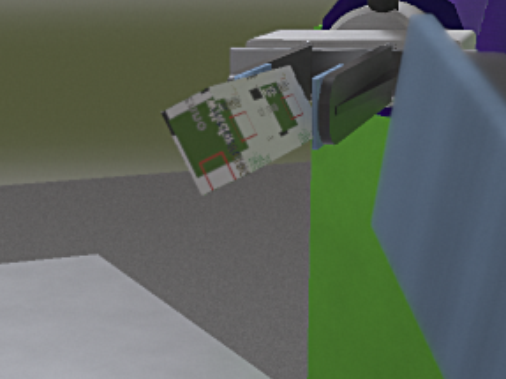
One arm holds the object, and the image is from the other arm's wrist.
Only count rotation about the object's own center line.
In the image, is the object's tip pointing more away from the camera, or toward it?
toward
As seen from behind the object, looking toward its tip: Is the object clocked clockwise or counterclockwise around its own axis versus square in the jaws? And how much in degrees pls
clockwise, 28.1°
